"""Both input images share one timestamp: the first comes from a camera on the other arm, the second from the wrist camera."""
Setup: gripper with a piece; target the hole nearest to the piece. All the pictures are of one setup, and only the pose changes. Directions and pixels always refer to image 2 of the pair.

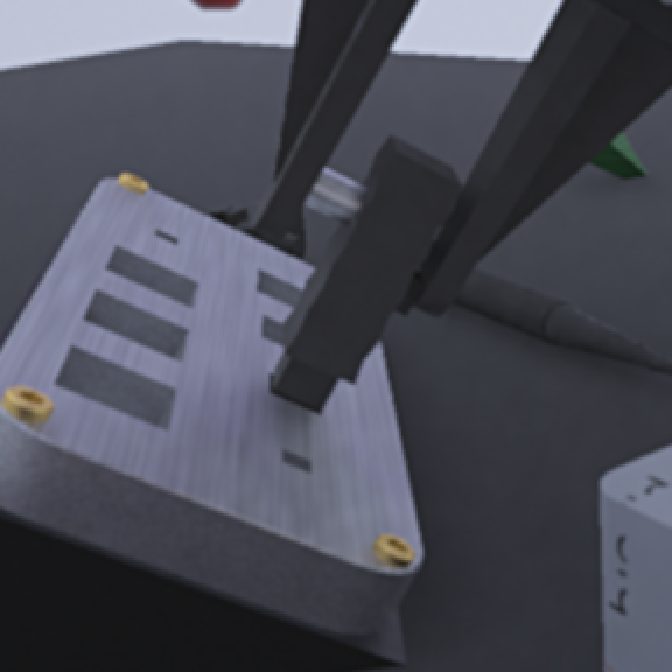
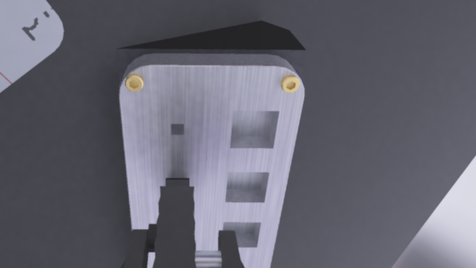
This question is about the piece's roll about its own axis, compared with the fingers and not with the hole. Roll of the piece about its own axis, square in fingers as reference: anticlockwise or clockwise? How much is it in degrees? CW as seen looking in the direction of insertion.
0 deg

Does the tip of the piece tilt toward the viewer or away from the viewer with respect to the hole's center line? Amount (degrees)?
0 deg

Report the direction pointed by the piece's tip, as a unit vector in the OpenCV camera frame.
[0.01, -0.49, 0.87]

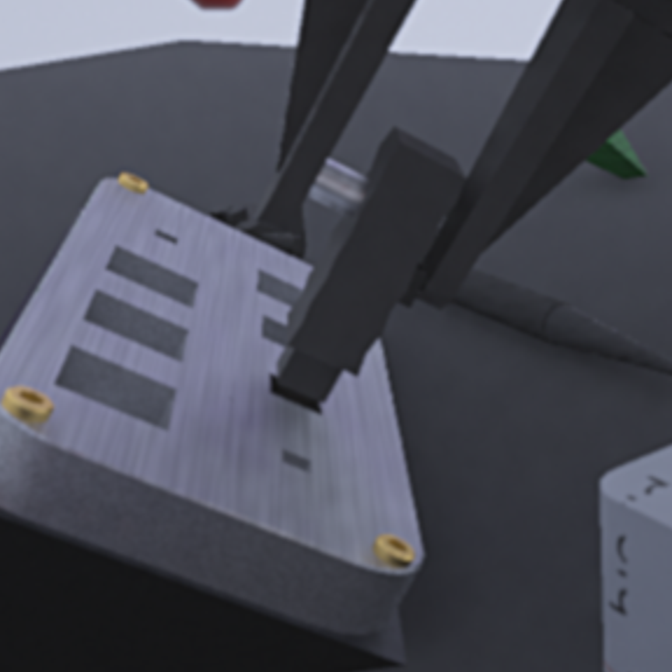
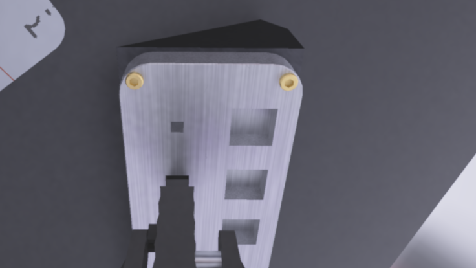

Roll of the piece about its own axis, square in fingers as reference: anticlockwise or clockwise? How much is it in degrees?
0 deg

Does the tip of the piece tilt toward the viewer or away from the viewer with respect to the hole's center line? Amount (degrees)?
0 deg

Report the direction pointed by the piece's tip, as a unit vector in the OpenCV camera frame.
[0.01, -0.49, 0.87]

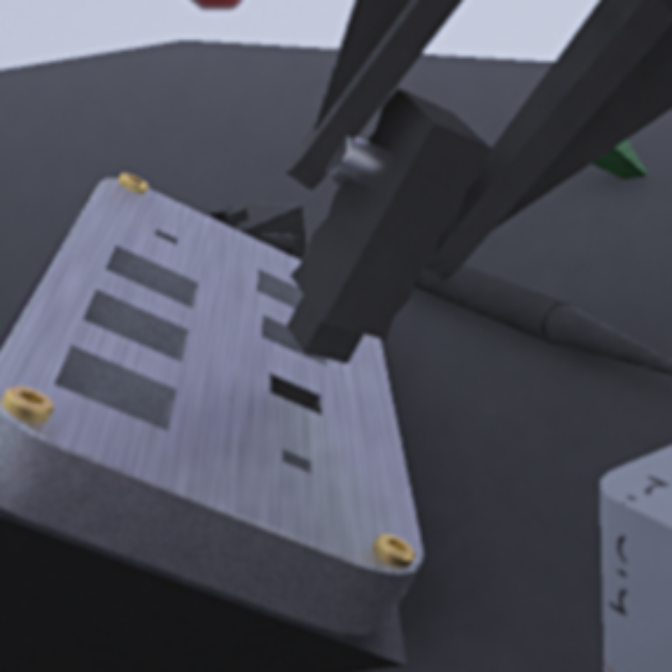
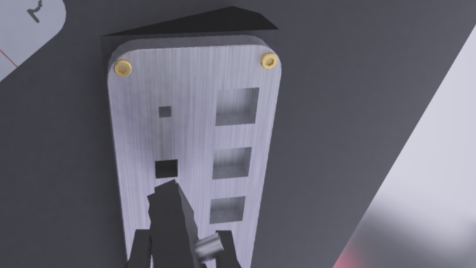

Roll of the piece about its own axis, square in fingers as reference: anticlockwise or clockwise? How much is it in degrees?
Anticlockwise, 23 deg

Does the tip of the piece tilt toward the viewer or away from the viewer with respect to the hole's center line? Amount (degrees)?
Away, 3 deg

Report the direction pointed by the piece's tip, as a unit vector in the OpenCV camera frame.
[-0.14, -0.44, 0.89]

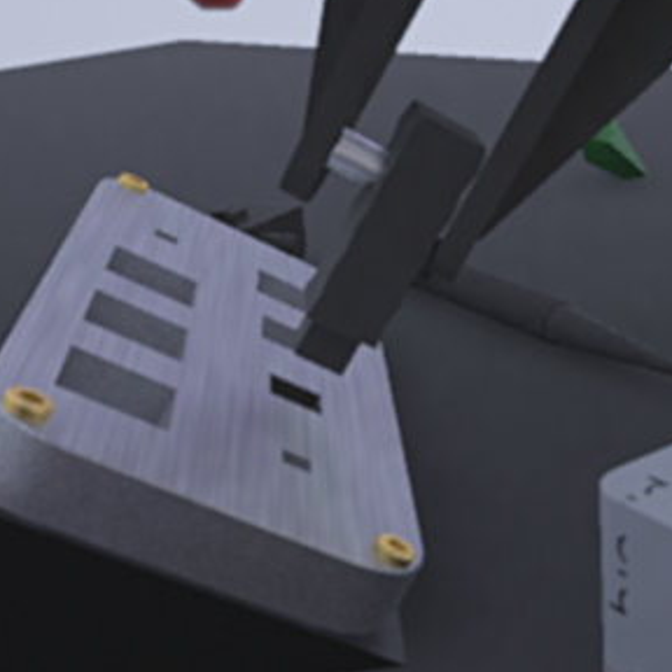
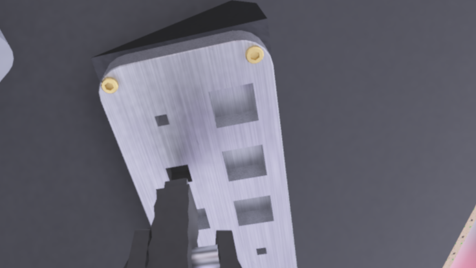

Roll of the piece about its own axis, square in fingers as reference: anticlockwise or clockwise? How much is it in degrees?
Anticlockwise, 14 deg

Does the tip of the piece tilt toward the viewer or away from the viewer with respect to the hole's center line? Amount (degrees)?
0 deg

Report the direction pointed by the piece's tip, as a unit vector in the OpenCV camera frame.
[0.03, -0.49, 0.87]
